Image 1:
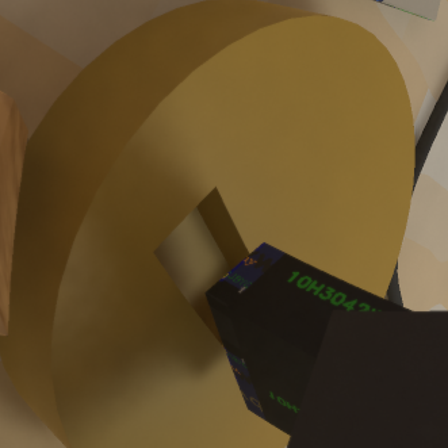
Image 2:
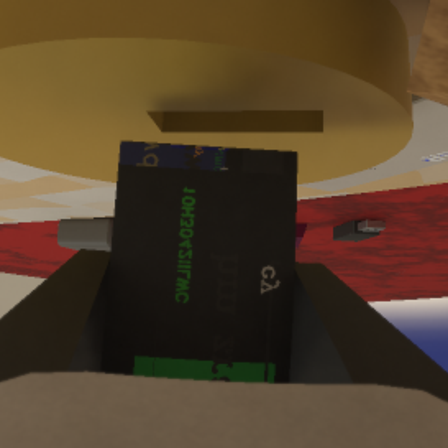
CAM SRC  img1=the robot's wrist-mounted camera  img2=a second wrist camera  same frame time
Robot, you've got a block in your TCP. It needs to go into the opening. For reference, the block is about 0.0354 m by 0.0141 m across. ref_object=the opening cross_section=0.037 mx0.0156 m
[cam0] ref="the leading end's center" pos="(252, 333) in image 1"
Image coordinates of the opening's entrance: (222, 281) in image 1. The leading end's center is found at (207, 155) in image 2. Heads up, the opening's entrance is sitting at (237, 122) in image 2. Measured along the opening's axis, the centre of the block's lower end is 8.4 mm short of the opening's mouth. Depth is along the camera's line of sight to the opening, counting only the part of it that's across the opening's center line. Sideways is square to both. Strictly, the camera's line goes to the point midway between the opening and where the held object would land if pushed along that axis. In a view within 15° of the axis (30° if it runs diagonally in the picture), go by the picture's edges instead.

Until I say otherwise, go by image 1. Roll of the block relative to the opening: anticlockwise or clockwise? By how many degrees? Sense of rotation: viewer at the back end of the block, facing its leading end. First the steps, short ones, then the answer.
Across its leading end, its midline runs from (227, 358) to (277, 309)
Matched to the opening, that would run from (229, 362) to (275, 304)
So it's rolled about 12° clockwise
Answer: 12 deg clockwise

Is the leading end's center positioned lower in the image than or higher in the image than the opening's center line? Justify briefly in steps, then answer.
Leading end at (252, 333), opening at (222, 281)
Gap along the axis ≈ 8.4 mm
Pushed straight in, it lands at (218, 312)
Its miss has a component of 29.1 px toward the bottom of the picture
Scale that way ≈ 5.23 px/mm
Offset = 29.1 / 5.23 = 5.6 mm
Answer: lower

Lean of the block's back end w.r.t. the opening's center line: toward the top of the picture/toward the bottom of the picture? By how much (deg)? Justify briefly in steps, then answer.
Leading end at (252, 333)
10 mm back along its center line: (297, 359)
If it were straight, that would be at (297, 358)
The difference has a component of 0.5 px toward the bottom of the picture
At about 5.61 px/mm, that's 0.5 / 5.61 = 0.1 mm
Its back end leans asin(0.1 / 10) = 1° that way, so its leading end points toward the top of the picture
Answer: 1 deg down
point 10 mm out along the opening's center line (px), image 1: (264, 304)
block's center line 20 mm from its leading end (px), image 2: (202, 250)
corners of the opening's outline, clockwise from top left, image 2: (145, 111), (323, 110), (323, 132), (162, 132)
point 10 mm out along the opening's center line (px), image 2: (235, 167)
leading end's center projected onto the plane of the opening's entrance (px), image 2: (209, 116)
